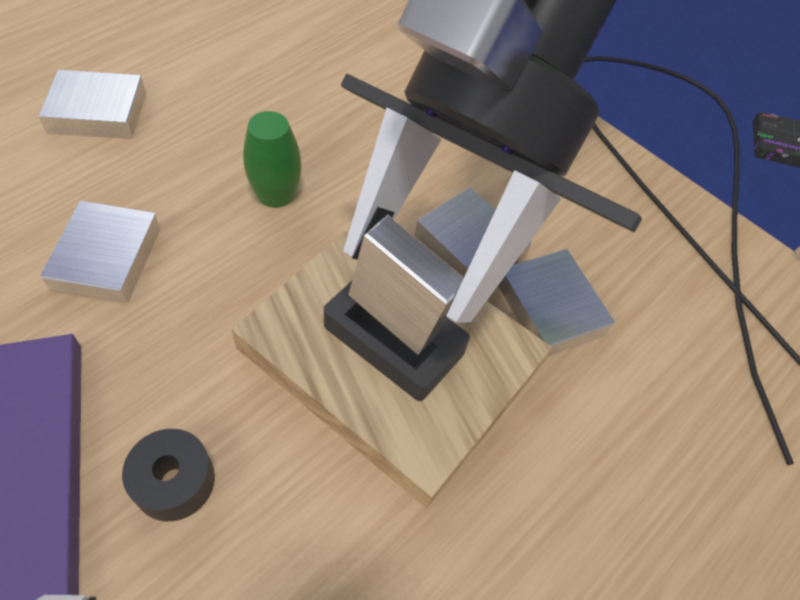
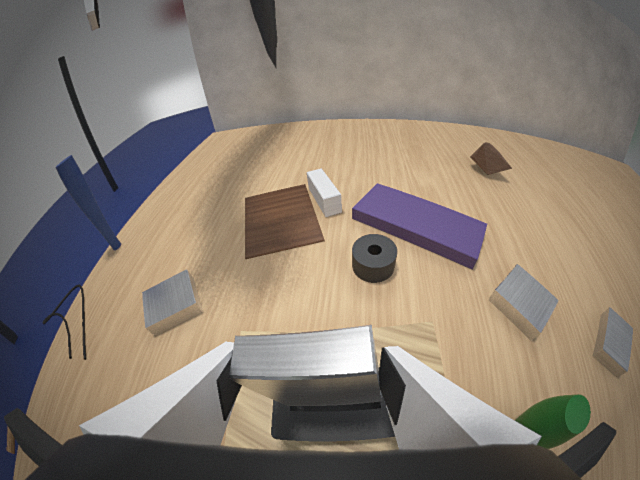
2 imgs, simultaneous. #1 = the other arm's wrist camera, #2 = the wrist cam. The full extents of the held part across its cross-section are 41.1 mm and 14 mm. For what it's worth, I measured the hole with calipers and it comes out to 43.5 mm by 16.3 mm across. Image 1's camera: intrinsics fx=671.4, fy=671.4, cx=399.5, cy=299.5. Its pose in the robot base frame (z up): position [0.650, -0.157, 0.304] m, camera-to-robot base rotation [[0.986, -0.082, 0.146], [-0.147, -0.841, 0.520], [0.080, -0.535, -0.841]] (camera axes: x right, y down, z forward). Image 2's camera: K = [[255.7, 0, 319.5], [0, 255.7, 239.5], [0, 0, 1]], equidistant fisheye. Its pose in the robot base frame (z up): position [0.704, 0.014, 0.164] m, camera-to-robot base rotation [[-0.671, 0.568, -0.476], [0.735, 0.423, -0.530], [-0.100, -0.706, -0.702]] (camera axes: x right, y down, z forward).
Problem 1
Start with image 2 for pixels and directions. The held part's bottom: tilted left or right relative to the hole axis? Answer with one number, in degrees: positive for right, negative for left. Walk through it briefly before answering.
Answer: Bottom at x=333, y=390
50 mm back along its center line: x=297, y=356
If it were straight, that would be at x=323, y=355
The difference has a component of 26.0 px left
At about 3.71 px/mm, that's 26.0 / 3.71 = 7.0 mm
Its top leans asin(7.0 / 50) = 8° that way, so its bottom points right
So: 8
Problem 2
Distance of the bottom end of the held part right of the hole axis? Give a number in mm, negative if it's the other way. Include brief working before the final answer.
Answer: Bottom at x=333, y=390, hole at x=334, y=395
Gap along the axis ≈ 13.3 mm
Pushed straight in, it lands at x=334, y=395
Its miss has a component of 0.0 px right
Scale that way ≈ 2.07 px/mm
Offset = 0.0 / 2.07 = 0.0 mm
So: 0.0
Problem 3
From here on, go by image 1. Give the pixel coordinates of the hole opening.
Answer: x=390, y=330
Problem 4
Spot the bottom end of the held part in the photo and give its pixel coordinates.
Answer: x=392, y=315
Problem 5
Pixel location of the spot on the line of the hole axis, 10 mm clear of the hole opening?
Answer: x=392, y=319
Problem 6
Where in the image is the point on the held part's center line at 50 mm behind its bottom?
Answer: x=416, y=259
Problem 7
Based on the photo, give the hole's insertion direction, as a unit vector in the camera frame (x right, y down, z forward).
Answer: [-0.08, 0.53, 0.84]
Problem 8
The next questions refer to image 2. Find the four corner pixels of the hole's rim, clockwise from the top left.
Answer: x=291, y=380, x=378, y=377, x=381, y=408, x=289, y=411
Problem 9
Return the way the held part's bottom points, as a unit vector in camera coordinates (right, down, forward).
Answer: [0.24, 0.69, 0.68]
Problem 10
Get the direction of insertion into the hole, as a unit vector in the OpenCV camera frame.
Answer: [0.10, 0.71, 0.70]
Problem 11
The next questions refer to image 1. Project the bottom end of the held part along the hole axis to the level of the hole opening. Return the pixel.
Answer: x=390, y=330
